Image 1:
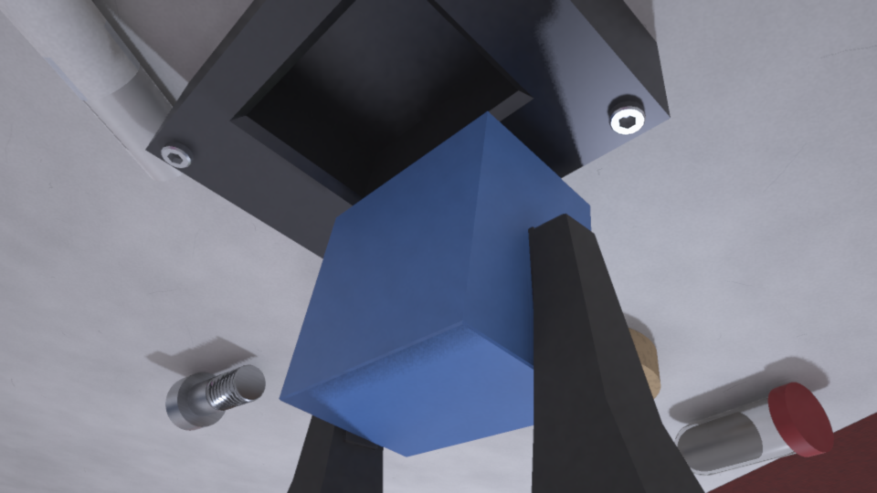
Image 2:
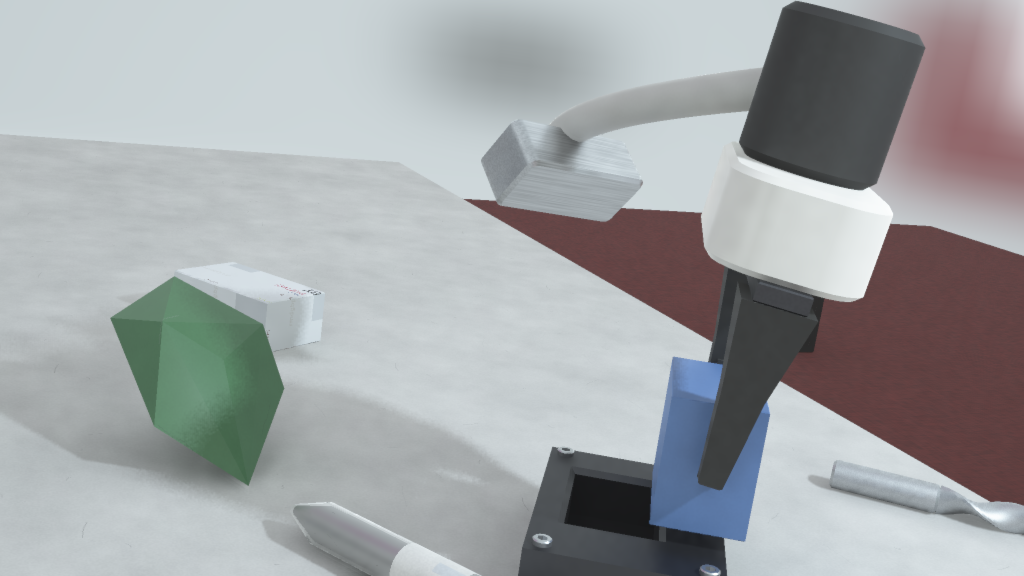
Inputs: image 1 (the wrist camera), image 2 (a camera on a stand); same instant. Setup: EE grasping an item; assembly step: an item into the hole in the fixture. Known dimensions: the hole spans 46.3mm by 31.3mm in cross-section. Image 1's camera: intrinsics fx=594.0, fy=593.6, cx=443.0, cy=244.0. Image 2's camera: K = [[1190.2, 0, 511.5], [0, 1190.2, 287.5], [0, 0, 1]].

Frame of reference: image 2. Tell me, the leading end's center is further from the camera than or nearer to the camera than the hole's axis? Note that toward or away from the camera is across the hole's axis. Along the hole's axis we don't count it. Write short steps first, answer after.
Image 2: leading end at (696, 505), hole at (615, 501)
Image 1: leading end at (456, 210), hole at (372, 110)
Let g be the gap along the axis, d the offset away from image 2's camera, and s the offset to the right in image 2
s ≈ 27.0 mm
In image 2 it looks 3.7 mm out along the axis: 0.92 g + 0.39 d - 0.01 s = 3.7
In image 1 it looks 14.0 mm out along the axis: 0.65 g - 0.67 d + 0.36 s = 14.0
Solving: g = 5.0 mm, d = -1.6 mm
Answer: nearer
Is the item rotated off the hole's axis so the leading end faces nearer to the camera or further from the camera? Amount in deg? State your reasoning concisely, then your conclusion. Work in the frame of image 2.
Leading end at (696, 505)
30 mm back along its center line: (711, 422)
If it were straight, that would be at (711, 422)
The difference has a component of 0.0 px further from the camera
At about 0.97 px/mm, that's 0.0 / 0.97 = 0.0 mm
Its tail end leans asin(0.0 / 30) = 0° that way
Answer: 0°
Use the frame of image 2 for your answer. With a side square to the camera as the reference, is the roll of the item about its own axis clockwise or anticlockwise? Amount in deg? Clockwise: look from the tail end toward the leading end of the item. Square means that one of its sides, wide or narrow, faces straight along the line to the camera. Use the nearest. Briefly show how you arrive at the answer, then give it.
Across its leading end, its midline runs from (651, 497) to (741, 513)
Square to the camera, that would run from (651, 495) to (741, 515)
So it's rolled about 5° anticlockwise
Answer: 5° anticlockwise
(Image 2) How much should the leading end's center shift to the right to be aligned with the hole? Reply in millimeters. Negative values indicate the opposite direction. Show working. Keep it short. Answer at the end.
Leading end at (696, 505), hole at (615, 501)
Gap along the axis ≈ 5.1 mm
Pushed straight in, it lands at (693, 519)
Its miss has a component of 80.0 px to the right
Scale that way ≈ 2.97 px/mm
Offset = 80.0 / 2.97 = 26.9 mm
Answer: -26.9
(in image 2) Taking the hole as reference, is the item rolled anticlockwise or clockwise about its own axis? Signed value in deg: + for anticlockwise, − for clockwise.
0
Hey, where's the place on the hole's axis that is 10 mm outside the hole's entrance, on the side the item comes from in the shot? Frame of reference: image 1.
(361, 145)
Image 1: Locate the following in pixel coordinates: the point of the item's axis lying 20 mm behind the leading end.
(445, 287)
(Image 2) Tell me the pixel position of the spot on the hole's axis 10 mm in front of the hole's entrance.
(619, 474)
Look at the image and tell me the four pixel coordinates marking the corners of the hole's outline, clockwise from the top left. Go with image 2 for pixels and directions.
(576, 468), (661, 484), (659, 538), (564, 520)
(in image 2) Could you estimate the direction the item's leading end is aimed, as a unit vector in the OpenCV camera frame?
[-0.13, 0.96, 0.24]
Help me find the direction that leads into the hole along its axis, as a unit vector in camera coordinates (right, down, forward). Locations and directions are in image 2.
[-0.13, 0.96, 0.24]
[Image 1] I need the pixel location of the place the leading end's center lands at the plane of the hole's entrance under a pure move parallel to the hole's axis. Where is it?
(459, 193)
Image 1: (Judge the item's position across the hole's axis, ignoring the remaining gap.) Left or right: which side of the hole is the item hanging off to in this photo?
right
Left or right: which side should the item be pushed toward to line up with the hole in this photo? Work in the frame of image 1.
left
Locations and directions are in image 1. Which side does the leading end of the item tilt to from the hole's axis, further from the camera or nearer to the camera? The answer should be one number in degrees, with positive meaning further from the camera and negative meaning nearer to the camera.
0
